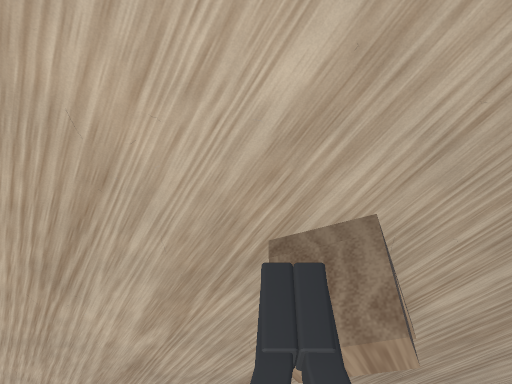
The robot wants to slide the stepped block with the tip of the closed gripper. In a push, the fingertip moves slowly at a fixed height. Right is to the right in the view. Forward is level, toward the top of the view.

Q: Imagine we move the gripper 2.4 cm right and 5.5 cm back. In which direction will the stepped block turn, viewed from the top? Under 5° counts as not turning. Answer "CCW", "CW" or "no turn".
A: no turn

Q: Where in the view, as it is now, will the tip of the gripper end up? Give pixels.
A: [339, 343]

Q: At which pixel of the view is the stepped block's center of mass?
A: [346, 302]

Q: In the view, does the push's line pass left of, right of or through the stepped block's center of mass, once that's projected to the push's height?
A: Through it

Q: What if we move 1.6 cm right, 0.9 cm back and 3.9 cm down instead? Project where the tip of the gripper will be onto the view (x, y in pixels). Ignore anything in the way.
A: [324, 202]
